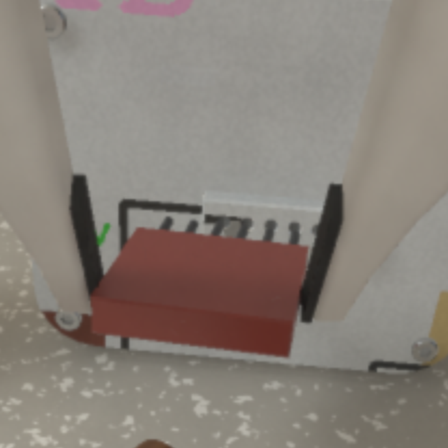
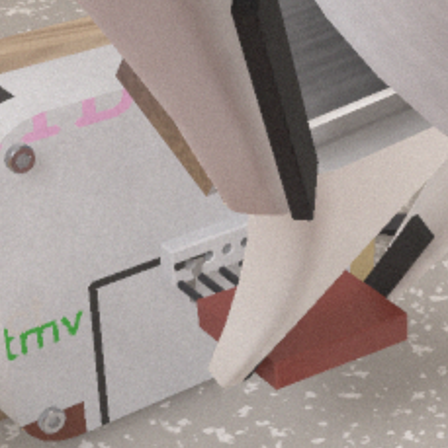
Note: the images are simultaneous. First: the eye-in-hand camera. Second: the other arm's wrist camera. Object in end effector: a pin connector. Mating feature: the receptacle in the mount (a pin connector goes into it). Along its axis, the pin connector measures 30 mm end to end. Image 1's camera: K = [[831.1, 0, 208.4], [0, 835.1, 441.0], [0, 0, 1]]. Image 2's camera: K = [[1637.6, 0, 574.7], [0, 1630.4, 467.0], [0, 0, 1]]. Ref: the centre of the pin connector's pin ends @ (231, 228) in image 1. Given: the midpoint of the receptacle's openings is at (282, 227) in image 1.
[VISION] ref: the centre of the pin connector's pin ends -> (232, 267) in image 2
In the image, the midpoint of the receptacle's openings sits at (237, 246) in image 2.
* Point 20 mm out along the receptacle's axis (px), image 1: (281, 295)
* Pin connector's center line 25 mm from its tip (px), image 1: (197, 308)
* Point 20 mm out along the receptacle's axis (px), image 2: (317, 302)
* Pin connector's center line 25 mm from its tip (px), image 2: (325, 337)
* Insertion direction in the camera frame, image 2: [-0.71, -0.49, 0.50]
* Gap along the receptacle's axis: 8.9 mm
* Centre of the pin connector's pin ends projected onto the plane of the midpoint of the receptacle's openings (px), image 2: (197, 242)
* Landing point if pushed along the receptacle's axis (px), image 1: (235, 201)

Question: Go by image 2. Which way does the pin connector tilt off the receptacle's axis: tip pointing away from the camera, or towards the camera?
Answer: Away

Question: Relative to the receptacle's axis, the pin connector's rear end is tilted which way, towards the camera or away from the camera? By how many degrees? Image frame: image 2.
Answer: Towards, 6.8 degrees

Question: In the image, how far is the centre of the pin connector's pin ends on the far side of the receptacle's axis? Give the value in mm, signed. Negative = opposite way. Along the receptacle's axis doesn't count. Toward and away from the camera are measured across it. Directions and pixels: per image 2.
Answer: -7.4

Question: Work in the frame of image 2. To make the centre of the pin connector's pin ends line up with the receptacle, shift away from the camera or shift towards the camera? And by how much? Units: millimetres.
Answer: Away, 7.4 mm
